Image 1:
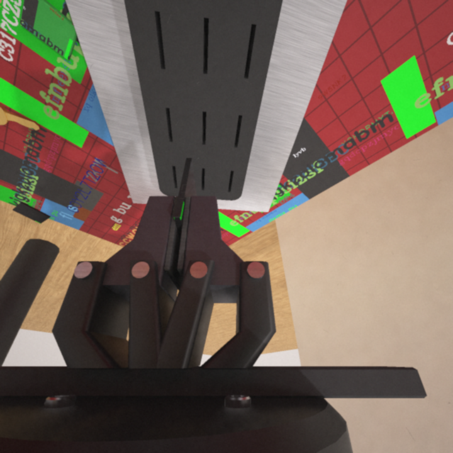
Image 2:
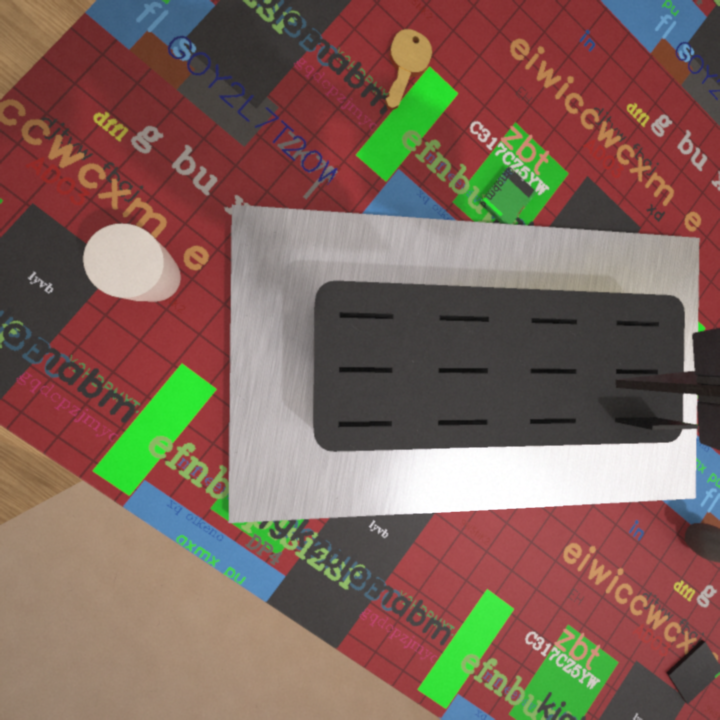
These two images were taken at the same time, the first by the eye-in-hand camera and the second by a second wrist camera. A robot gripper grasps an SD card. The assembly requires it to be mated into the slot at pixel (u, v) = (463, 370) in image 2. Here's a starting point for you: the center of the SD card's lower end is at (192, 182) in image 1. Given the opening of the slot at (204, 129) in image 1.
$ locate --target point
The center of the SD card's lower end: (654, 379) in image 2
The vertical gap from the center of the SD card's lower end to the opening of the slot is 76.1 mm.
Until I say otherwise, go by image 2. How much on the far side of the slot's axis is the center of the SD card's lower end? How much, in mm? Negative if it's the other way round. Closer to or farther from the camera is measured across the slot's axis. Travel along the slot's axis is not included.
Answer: 17
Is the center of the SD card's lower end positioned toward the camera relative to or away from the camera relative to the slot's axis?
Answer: away
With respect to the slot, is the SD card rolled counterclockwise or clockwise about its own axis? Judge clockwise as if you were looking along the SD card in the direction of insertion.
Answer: counterclockwise
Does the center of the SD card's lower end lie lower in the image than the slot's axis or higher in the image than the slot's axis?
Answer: higher
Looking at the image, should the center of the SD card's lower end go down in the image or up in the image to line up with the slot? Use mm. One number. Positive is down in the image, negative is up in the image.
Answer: 2
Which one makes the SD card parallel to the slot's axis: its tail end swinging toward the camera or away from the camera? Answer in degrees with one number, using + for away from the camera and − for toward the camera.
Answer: -2
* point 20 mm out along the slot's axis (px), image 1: (202, 145)
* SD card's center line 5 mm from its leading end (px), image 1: (191, 189)
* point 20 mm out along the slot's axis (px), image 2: (484, 372)
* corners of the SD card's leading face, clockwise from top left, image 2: (614, 379), (691, 370), (691, 378), (615, 387)
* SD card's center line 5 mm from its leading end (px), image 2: (674, 380)
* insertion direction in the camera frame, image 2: [-0.14, -0.01, 0.99]
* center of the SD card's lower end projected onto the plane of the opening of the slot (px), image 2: (497, 369)
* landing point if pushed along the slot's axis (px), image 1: (203, 103)
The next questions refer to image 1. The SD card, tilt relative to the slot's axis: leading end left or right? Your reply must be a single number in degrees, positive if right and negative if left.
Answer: 1
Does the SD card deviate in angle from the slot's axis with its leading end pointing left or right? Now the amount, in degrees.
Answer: right, 1 deg
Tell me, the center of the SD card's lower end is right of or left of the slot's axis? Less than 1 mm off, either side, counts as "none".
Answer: left
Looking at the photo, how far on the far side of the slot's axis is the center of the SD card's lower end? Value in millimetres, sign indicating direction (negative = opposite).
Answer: -17
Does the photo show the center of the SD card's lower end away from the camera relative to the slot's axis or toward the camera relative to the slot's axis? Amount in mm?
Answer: toward, 17 mm
